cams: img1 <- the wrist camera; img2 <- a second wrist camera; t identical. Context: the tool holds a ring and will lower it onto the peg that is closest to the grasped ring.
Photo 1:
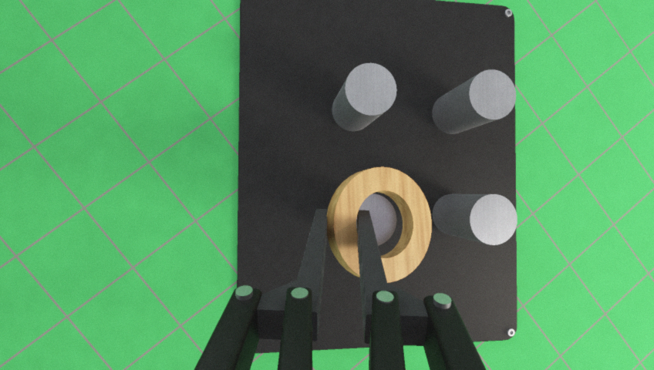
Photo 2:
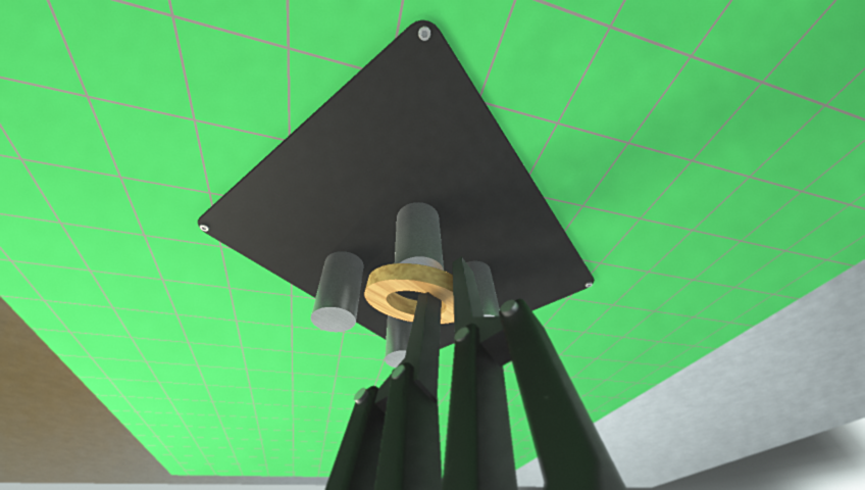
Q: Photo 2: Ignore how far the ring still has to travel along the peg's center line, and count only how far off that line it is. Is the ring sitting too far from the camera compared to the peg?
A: No

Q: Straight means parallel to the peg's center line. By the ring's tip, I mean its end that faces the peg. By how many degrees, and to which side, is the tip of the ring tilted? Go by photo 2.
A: 10° to the right

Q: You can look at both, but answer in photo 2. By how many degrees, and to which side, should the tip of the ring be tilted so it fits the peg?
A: 10° to the left

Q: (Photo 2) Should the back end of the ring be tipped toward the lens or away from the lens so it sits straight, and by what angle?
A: Toward the lens, 13°

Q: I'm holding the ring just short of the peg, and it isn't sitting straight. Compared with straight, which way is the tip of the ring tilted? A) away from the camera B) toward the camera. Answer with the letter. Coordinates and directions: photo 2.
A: B

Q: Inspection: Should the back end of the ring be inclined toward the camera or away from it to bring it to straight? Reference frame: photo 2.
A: The back end should be inclined 13° toward the camera.
